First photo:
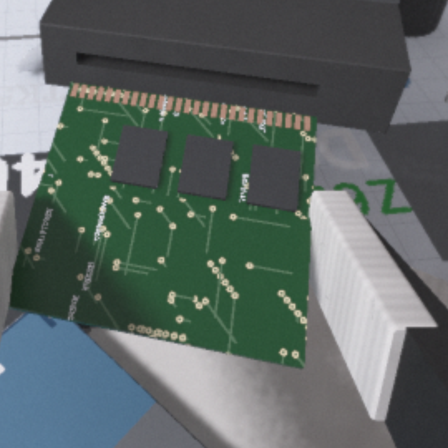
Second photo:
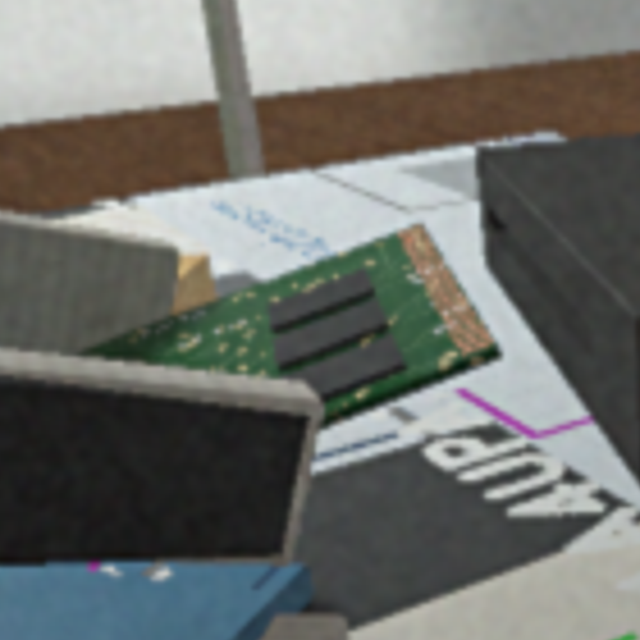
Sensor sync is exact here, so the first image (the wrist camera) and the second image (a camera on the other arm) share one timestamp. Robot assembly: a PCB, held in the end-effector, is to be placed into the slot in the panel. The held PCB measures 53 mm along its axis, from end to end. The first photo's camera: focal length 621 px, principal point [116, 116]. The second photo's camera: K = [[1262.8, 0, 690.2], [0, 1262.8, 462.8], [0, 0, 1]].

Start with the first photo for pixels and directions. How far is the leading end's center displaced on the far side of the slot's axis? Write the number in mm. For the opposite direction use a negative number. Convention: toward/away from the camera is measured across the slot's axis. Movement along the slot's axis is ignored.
0
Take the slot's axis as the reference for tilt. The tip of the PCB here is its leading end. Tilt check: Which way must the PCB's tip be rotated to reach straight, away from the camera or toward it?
The tip must be rotated 15° away from the camera.
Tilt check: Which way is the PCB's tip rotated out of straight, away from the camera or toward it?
The tip is rotated 15° toward the camera.
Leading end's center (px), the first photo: [189, 100]
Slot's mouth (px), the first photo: [193, 74]
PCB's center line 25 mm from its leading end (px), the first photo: [171, 200]
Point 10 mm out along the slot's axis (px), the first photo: [187, 101]
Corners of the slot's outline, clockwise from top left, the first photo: [76, 52], [320, 85], [316, 97], [76, 64]
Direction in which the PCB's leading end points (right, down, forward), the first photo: [0.21, -0.83, 0.52]
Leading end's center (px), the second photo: [457, 279]
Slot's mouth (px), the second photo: [533, 271]
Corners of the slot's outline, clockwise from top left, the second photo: [488, 206], [590, 328], [592, 359], [490, 230]
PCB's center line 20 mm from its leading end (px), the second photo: [305, 338]
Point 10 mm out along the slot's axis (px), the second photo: [455, 280]
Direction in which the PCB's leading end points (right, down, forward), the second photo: [0.91, -0.39, 0.17]
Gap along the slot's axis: 10 mm
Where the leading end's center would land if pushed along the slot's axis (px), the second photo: [533, 271]
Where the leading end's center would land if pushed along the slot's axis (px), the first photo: [195, 73]
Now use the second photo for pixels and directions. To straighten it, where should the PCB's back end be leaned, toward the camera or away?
It should be leaned toward the camera.
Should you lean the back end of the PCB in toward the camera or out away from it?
toward
